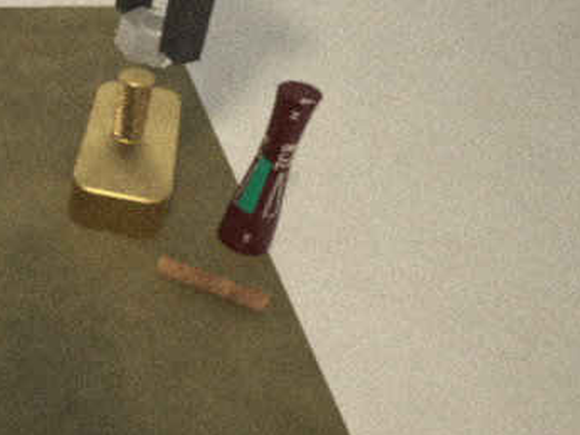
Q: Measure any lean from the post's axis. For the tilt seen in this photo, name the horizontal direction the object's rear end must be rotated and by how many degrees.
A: Left, 8°

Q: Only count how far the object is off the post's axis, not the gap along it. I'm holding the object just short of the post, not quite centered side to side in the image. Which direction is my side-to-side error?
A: Rightward.
